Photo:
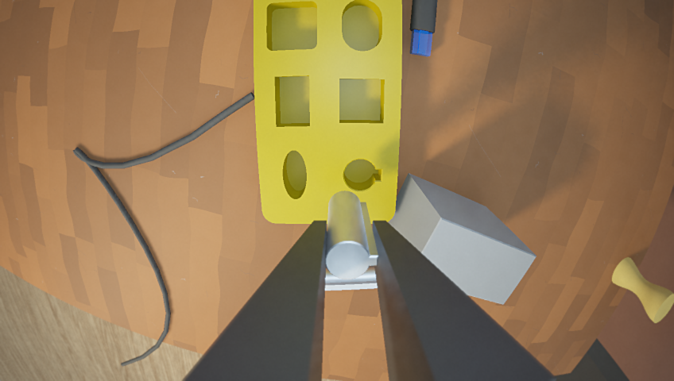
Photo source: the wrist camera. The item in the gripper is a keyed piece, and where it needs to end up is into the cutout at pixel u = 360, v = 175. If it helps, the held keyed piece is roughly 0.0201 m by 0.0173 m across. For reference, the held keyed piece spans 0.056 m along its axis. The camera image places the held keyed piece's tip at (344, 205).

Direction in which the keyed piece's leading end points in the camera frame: [0.00, -0.33, 0.94]
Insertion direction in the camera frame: [0.00, -0.33, 0.94]
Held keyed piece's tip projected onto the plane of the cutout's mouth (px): (343, 191)
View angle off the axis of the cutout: 17°
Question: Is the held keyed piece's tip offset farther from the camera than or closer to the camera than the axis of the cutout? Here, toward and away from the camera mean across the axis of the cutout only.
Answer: Farther
